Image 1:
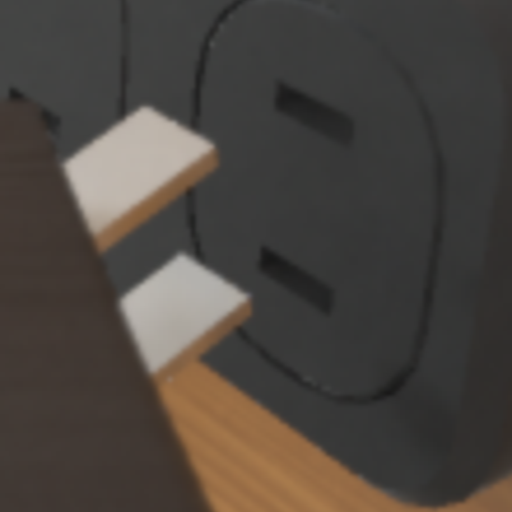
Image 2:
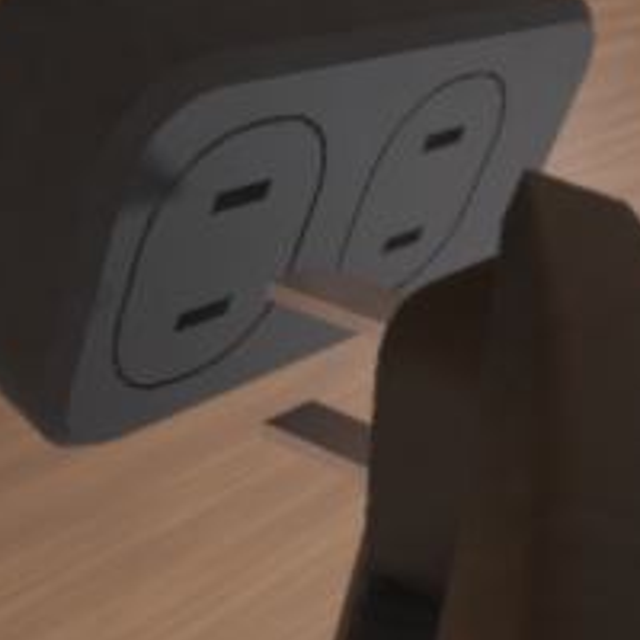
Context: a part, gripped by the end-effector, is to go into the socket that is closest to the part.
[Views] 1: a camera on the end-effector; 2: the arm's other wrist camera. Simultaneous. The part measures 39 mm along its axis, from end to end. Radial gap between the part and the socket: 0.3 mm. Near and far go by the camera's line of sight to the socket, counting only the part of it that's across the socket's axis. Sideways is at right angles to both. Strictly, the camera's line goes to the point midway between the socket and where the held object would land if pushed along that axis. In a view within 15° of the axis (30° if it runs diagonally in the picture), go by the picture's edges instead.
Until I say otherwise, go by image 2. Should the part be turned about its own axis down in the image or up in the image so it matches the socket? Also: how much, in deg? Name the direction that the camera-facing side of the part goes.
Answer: 0.0°
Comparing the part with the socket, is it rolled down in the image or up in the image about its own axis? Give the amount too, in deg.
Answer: 0.0°
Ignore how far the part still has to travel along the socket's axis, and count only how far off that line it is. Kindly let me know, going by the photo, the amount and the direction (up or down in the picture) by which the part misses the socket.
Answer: Down, 2.6 mm
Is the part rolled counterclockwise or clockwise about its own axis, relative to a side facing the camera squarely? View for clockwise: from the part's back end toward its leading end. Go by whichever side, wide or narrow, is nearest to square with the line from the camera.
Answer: Counterclockwise
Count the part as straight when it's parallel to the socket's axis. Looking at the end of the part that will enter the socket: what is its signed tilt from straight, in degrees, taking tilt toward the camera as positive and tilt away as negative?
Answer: -12.7°
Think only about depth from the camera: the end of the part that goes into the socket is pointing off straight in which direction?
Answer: Away from the camera
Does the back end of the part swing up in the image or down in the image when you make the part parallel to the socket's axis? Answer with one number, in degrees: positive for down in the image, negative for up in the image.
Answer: +14.1
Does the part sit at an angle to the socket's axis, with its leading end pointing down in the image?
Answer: Yes
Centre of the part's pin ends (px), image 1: [203, 208]
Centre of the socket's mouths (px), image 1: [304, 199]
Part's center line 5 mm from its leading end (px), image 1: [144, 252]
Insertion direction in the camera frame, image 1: [0.83, -0.23, 0.51]
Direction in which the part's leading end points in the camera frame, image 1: [0.78, -0.51, 0.36]
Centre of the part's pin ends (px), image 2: [286, 349]
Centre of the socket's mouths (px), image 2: [221, 256]
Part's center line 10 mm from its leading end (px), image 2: [380, 387]
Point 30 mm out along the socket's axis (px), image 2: [485, 467]
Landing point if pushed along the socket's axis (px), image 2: [208, 283]
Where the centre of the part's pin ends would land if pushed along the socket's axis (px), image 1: [315, 167]
